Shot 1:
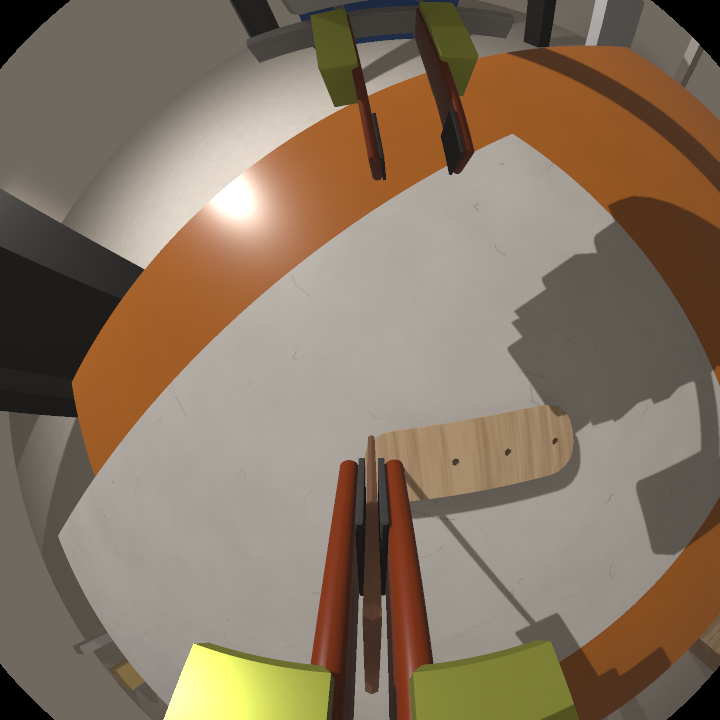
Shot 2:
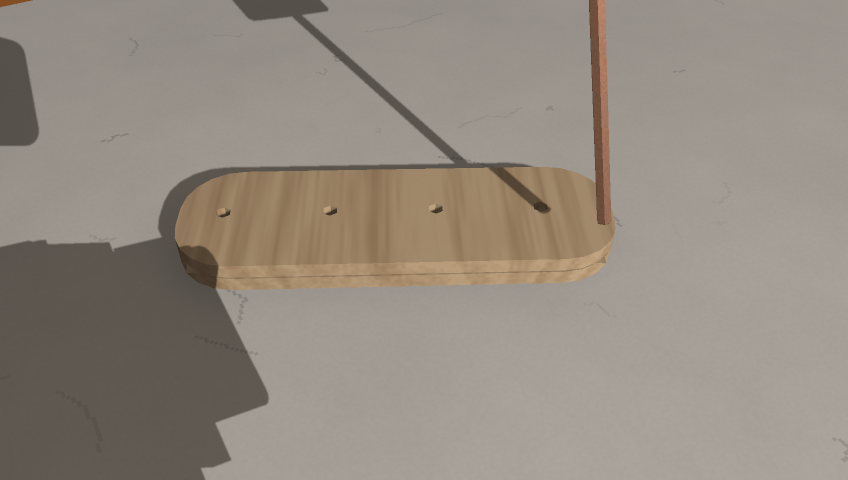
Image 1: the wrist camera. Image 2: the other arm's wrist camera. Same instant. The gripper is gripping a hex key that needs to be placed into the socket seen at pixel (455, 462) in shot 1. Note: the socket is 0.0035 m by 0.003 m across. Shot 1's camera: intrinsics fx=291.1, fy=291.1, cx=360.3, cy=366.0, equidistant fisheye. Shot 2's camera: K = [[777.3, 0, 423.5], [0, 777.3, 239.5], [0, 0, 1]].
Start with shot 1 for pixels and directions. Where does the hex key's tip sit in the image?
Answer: (371, 438)
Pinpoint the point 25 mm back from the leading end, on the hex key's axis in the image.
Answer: (371, 463)
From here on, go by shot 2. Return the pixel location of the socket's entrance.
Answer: (435, 208)
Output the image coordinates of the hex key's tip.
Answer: (604, 222)
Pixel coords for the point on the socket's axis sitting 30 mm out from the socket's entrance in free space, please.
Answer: (438, 89)
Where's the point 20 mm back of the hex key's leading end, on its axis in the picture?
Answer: (601, 126)
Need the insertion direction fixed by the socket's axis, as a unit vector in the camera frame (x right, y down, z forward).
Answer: [-0.01, 0.74, 0.68]
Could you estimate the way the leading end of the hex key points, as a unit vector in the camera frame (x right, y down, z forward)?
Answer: [0.14, 0.87, 0.47]
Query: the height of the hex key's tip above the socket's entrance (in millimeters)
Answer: 8.8
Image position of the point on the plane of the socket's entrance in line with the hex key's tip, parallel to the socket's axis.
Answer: (597, 254)
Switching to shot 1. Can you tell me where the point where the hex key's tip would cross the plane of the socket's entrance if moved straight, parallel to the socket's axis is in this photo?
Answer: (374, 436)
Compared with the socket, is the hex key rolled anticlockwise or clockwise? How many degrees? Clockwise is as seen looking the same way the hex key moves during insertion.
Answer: 8° clockwise
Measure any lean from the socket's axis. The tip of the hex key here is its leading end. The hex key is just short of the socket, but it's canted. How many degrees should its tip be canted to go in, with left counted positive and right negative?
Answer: -10°
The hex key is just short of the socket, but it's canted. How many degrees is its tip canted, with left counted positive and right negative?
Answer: +10°
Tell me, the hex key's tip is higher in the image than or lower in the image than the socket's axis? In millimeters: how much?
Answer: 11.3 mm higher
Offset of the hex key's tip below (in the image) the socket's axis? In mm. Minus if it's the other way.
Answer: -11.3
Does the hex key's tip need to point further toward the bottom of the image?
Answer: Yes
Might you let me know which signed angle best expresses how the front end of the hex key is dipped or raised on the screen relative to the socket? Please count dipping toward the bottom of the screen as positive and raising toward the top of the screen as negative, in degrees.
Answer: -13°
